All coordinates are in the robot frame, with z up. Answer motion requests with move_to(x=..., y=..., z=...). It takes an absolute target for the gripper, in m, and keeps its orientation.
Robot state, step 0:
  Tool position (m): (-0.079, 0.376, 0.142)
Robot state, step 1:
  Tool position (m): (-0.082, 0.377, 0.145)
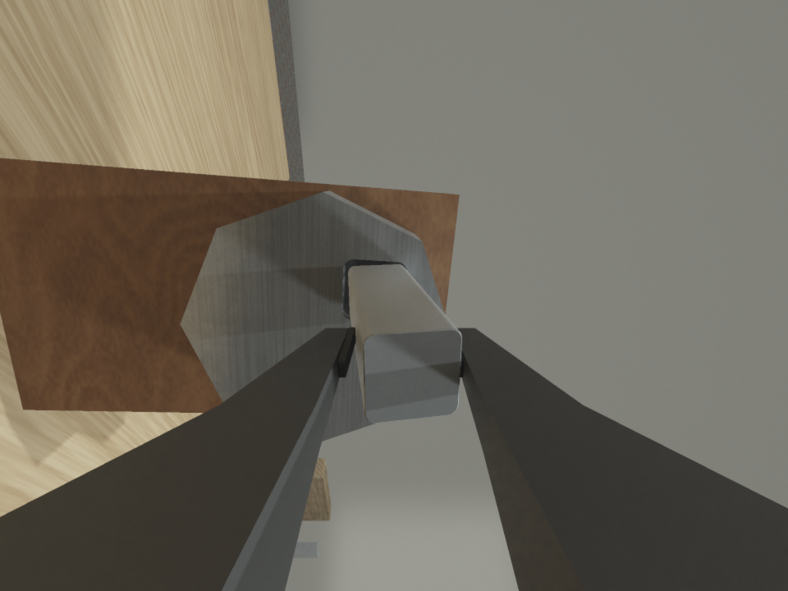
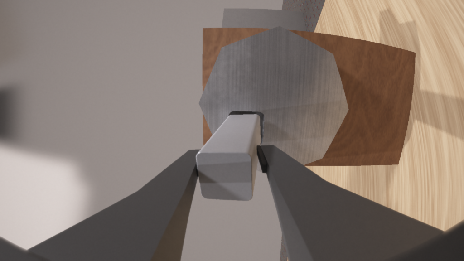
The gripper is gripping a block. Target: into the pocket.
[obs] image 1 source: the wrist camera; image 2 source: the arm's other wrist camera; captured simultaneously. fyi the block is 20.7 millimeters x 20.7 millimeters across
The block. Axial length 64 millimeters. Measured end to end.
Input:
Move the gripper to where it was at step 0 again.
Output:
move_to(x=-0.079, y=0.376, z=0.142)
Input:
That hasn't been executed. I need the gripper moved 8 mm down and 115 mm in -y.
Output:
move_to(x=-0.082, y=0.262, z=0.137)
